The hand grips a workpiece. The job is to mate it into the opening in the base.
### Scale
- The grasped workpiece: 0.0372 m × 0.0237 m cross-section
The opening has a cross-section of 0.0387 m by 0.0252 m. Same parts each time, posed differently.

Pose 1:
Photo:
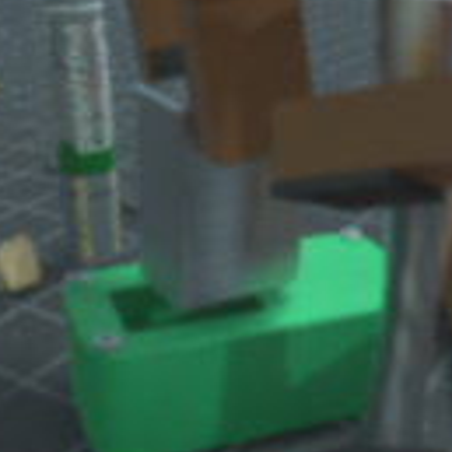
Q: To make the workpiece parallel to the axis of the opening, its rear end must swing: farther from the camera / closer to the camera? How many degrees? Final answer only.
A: Farther, 2 degrees
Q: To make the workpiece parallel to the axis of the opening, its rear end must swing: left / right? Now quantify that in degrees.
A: Left, 2 degrees
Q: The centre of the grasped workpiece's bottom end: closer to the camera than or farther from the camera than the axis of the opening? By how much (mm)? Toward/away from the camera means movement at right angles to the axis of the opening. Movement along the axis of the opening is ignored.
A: Farther, 3.1 mm
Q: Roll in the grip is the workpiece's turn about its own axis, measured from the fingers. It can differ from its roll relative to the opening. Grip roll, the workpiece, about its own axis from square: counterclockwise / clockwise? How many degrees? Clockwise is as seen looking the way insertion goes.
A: Counterclockwise, 11 degrees
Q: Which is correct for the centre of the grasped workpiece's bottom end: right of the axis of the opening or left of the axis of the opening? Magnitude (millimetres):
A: Right, 9.3 mm
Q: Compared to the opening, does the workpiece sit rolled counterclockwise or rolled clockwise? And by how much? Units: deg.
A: Counterclockwise, 11 degrees
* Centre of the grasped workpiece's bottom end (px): (218, 278)
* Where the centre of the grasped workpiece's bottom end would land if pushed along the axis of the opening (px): (218, 294)
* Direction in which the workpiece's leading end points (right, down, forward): [0.05, 0.85, 0.52]
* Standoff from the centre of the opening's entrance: 4.8 mm

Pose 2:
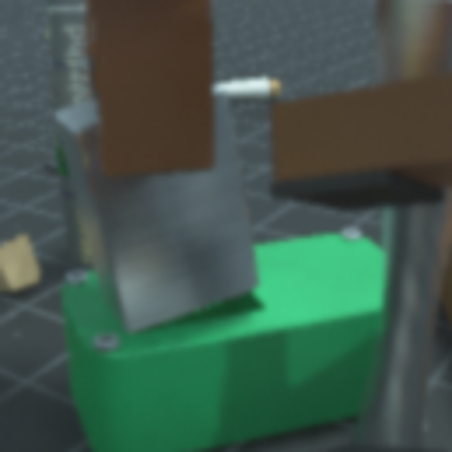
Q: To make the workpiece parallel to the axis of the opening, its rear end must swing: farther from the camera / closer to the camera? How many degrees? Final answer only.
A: 0 degrees
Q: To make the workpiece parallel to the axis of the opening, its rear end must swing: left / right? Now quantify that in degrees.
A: Right, 10 degrees
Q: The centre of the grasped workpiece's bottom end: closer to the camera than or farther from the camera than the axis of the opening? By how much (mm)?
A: Closer, 4.3 mm
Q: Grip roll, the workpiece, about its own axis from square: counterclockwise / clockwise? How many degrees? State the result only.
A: Counterclockwise, 13 degrees
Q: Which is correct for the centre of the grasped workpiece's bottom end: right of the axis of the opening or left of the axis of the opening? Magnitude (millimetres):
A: Left, 1.1 mm
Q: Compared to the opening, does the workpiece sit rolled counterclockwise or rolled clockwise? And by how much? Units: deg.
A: Counterclockwise, 3 degrees
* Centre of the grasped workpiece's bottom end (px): (180, 293)
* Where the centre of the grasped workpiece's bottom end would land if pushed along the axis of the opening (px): (180, 307)
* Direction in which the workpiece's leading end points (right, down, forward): [0.24, 0.86, 0.46]
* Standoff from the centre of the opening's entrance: 4.2 mm
